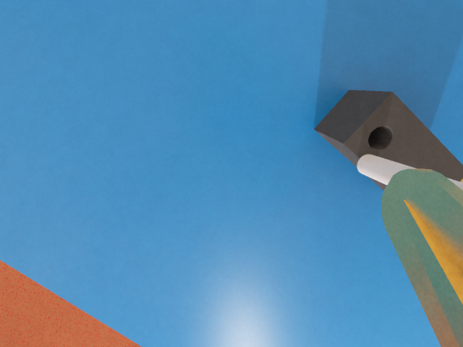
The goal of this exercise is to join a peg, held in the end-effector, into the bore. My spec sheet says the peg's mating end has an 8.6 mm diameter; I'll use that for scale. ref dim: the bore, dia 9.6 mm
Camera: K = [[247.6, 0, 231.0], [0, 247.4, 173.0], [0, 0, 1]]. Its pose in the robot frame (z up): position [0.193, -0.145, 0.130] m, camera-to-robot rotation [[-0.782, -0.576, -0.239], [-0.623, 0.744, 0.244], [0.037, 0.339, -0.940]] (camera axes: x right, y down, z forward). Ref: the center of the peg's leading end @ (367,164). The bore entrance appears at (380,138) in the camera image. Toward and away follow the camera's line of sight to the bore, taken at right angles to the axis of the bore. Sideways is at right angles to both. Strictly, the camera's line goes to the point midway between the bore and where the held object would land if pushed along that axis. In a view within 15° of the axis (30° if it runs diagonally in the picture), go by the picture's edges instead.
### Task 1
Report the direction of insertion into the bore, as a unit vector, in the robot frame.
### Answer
[0.00, 0.00, -1.00]

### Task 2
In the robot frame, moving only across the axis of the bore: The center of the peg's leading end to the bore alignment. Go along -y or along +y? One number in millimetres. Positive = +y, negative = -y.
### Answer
-11

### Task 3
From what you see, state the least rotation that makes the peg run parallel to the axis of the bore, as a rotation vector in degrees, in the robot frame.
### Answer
[-5, -1, 0]

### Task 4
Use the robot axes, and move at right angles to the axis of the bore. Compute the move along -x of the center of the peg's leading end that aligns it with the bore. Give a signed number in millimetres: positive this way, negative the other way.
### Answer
-4

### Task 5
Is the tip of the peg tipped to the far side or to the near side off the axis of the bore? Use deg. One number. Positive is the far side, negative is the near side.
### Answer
-1

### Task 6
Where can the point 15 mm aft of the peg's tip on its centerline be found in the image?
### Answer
(392,174)

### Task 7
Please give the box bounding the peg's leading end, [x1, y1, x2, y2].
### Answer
[357, 154, 377, 174]

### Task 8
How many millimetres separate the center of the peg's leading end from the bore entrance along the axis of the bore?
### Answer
1 mm

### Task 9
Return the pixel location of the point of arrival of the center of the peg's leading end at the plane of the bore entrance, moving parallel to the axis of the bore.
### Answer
(366,164)
